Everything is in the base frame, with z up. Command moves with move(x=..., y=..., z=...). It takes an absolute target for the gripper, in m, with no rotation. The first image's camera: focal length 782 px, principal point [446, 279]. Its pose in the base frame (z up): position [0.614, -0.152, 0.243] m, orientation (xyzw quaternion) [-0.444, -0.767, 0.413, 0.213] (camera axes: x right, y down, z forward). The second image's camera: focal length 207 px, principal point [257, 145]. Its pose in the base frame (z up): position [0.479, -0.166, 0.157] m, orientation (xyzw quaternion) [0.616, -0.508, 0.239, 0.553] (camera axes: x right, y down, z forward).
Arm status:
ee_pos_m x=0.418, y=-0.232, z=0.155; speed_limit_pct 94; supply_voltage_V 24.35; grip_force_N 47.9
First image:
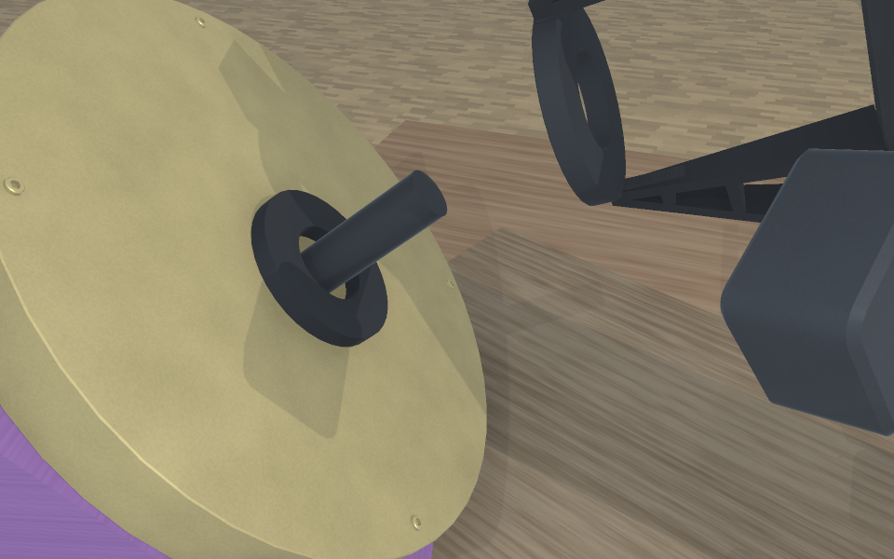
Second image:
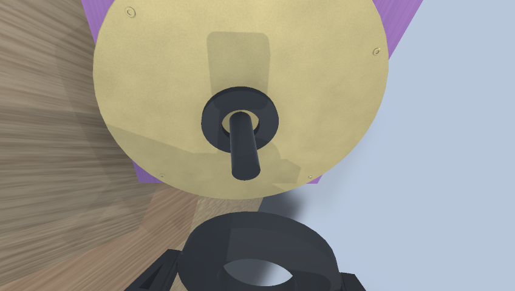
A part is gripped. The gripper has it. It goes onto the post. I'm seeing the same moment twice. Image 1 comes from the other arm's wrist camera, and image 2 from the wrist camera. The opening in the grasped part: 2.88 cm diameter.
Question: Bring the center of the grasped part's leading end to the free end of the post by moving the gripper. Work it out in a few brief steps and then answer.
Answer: Now at x=0.418, y=-0.232, z=0.155
Move by x=0.014, y=-0.041, z=-0.031
x: 0.418 + 0.014 = 0.432
y: -0.232 - 0.041 = -0.273
z: 0.155 - 0.031 = 0.124
Answer: move(x=0.432, y=-0.273, z=0.124)
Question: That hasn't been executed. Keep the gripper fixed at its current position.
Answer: move(x=0.418, y=-0.232, z=0.155)
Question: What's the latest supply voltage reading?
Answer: 24.35 V
